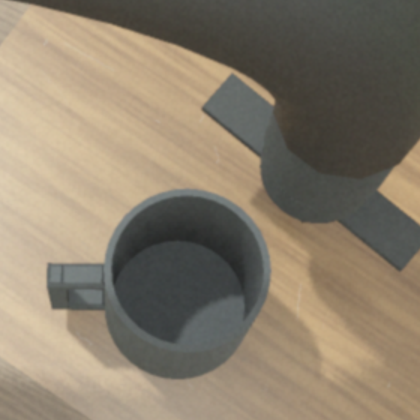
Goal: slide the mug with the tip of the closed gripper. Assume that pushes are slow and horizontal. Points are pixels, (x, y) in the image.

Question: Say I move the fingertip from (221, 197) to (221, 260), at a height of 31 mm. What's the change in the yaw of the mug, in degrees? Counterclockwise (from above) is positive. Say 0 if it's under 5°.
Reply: -17
